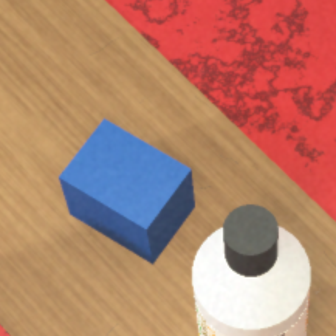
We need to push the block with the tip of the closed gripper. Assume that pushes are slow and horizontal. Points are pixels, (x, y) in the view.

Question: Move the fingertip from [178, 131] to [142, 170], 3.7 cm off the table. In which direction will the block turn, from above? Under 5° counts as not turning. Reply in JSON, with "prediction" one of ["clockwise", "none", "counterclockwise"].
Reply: {"prediction": "none"}
